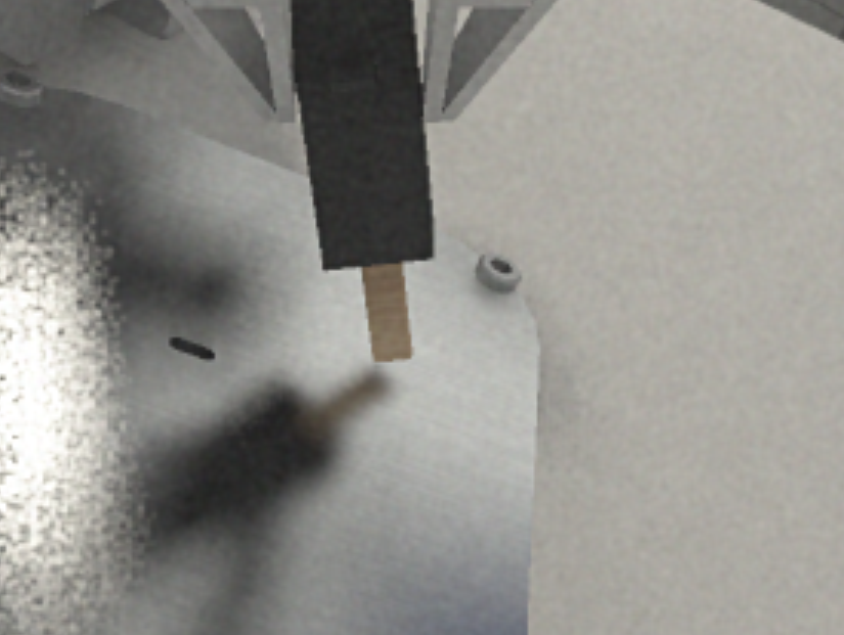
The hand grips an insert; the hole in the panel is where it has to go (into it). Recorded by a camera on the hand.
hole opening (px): (192, 348)
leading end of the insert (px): (392, 358)
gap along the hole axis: 0.0013 m
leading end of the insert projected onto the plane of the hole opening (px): (388, 368)
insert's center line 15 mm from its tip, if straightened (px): (452, 223)
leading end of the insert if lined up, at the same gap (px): (195, 337)
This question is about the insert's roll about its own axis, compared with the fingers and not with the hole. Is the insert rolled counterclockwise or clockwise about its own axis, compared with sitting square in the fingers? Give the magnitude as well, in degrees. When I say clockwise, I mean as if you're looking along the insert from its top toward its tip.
Unclear from this view: somewhere between 10.0° clockwise and 18.0° counterclockwise. I'd look again from closer, or from another side.
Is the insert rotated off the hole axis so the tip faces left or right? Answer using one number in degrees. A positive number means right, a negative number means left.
28.0
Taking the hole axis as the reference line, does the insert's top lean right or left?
left
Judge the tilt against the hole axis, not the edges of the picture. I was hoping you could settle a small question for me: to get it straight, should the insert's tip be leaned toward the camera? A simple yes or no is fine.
No
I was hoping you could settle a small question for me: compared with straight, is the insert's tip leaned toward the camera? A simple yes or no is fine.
Yes
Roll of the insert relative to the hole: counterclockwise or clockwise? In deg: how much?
Can't tell exactly from this view: probably between 18.0° clockwise and 10.0° counterclockwise. A closer look or another angle would help.
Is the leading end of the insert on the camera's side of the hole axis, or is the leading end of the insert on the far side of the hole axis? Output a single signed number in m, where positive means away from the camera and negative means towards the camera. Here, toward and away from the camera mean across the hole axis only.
0.0087
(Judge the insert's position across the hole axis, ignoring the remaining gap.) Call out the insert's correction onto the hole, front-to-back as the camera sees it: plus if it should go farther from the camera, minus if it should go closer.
-8.7 mm
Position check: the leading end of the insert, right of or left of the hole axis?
right
